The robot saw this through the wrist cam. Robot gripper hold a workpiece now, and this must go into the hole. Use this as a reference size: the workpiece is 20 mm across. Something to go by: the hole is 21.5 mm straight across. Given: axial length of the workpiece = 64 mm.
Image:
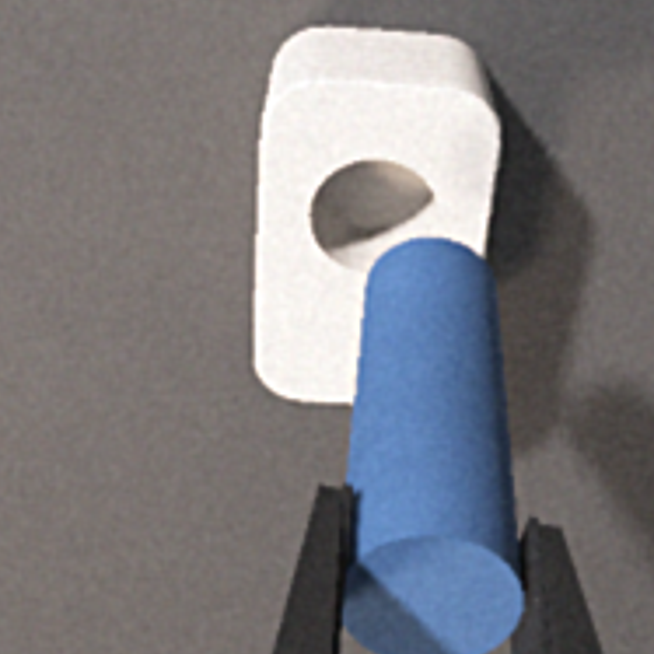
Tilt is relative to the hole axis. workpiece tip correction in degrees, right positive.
-3
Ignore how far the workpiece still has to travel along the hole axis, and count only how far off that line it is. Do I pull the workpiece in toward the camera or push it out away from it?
Pull it in toward the camera, 2 mm.
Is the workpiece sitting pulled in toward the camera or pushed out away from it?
Pushed out away from the camera, 2 mm.
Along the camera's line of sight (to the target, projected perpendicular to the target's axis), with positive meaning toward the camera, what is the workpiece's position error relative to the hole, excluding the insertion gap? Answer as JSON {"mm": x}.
{"mm": -2}
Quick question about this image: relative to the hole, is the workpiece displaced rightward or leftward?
It's displaced rightward.
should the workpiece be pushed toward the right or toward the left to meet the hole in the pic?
toward the left
